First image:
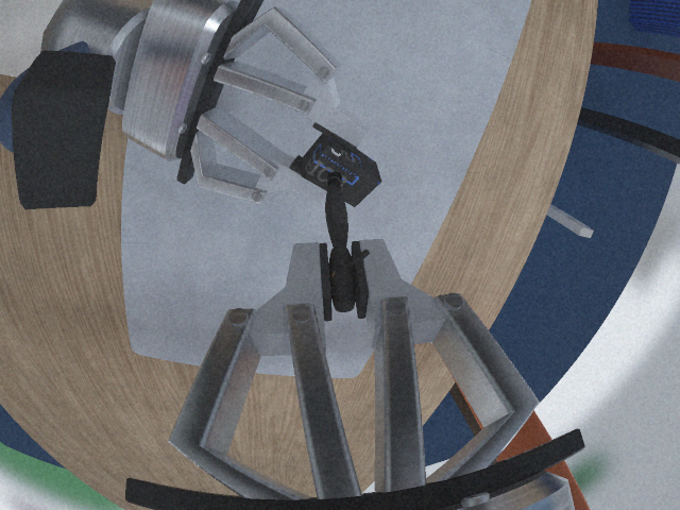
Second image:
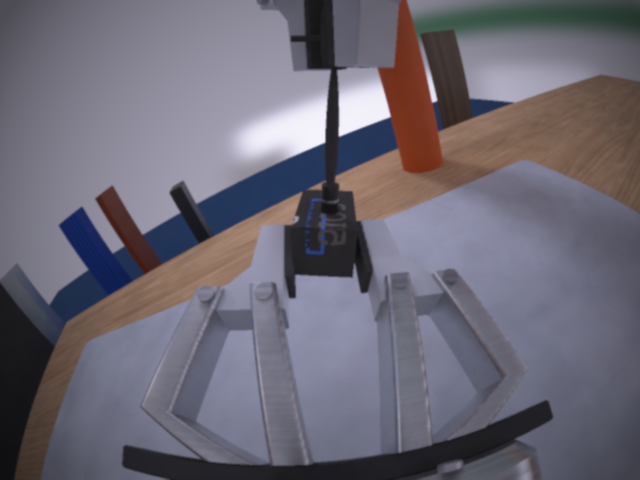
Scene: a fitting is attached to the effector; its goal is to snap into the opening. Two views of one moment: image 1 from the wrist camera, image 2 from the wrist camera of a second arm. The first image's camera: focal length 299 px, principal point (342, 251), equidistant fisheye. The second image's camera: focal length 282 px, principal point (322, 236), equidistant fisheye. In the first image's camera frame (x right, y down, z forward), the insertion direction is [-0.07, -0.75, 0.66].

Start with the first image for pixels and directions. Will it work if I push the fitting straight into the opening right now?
Not yet. Move the fitting 0.6 mm to the right and 0.5 mm further from the camera. Then slide it straight in.
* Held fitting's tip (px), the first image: (333, 176)
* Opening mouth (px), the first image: (335, 177)
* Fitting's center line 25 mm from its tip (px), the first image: (336, 217)
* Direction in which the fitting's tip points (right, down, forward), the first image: [-0.07, -0.75, 0.66]
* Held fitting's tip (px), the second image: (329, 211)
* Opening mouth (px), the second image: (329, 210)
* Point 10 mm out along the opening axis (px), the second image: (330, 178)
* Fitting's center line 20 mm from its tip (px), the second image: (331, 144)
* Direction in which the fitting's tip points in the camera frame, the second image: [-0.02, 0.86, 0.50]
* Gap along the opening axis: 0.2 mm
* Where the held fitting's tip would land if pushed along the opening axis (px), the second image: (329, 211)
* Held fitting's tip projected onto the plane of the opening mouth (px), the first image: (333, 176)
